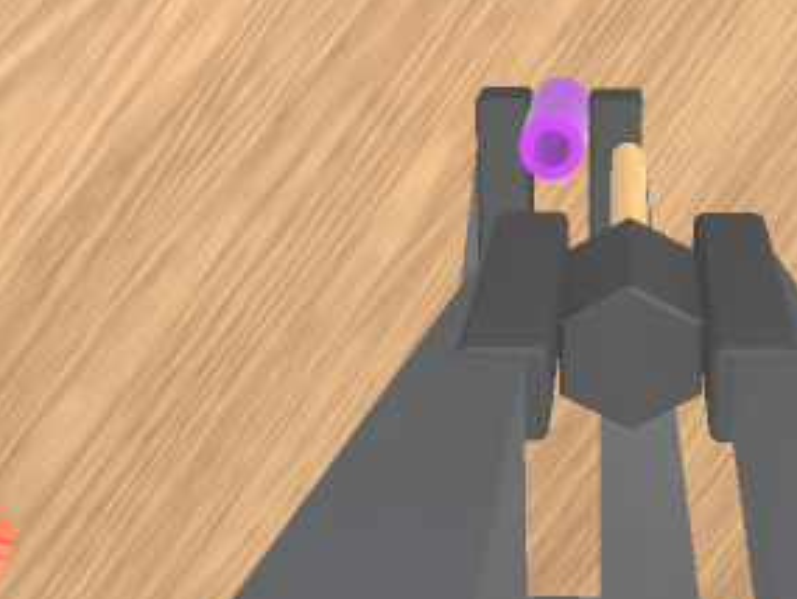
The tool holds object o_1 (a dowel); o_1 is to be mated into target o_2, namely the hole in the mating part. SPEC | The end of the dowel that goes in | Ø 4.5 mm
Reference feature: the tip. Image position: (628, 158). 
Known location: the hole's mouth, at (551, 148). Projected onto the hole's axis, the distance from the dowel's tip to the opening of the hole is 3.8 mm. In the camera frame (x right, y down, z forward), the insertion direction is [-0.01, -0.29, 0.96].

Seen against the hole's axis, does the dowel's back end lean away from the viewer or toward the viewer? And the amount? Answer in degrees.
5° away
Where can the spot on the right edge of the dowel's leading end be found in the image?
(644, 160)
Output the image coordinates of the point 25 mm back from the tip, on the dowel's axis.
(629, 239)
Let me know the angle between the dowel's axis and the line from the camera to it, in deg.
22
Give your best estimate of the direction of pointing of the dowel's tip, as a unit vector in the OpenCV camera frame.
[-0.02, -0.37, 0.93]
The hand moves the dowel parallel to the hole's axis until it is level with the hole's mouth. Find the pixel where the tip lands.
(628, 150)
